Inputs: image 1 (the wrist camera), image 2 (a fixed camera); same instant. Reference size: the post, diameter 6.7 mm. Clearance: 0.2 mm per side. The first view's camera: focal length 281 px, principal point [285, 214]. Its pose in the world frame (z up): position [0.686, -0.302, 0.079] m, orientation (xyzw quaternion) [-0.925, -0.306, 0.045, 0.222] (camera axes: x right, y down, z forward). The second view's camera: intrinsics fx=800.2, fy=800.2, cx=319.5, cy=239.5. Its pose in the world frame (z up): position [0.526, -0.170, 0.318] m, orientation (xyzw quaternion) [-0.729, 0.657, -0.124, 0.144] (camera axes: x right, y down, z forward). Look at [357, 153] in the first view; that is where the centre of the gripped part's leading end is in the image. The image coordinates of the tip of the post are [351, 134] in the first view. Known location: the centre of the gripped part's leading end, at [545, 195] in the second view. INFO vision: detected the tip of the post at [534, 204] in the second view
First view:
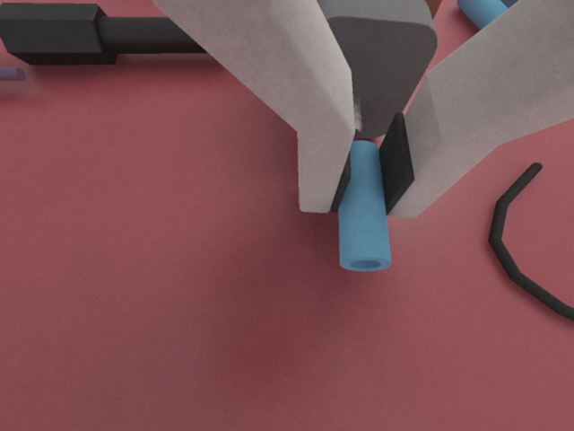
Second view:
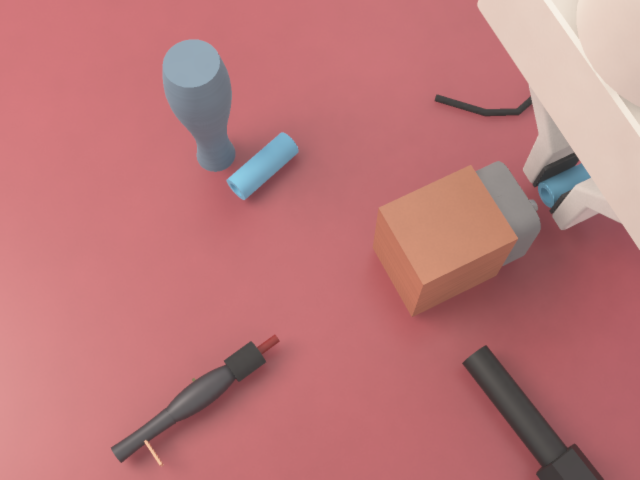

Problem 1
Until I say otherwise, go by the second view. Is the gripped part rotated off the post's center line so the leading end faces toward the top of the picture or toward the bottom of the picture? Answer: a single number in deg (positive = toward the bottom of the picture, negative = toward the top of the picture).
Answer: 0

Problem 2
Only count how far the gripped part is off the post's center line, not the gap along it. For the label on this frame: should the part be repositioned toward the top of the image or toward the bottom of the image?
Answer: Bottom

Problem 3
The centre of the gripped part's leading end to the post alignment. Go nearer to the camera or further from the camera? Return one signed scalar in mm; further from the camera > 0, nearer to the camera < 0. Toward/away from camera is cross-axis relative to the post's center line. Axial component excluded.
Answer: -1

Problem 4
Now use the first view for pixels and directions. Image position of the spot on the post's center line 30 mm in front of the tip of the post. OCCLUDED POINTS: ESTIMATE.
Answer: [356, 227]

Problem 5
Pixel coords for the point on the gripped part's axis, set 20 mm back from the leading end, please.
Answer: [361, 216]

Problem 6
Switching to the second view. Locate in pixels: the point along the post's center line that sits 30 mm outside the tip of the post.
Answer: [595, 175]

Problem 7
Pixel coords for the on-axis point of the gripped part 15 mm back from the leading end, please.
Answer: [576, 180]

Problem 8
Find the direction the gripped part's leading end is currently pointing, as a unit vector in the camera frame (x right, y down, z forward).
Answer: [-0.89, 0.42, -0.16]

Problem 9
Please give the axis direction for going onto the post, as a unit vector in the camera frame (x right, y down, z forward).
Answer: [-0.89, 0.42, -0.16]

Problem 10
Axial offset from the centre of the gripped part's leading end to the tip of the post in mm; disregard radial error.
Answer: 7 mm

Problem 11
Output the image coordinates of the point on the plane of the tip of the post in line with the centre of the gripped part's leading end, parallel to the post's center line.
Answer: [532, 202]

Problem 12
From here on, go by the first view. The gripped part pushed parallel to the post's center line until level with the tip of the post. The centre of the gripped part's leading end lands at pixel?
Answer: [356, 135]

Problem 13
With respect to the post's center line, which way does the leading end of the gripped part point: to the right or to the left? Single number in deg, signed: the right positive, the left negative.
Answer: 0
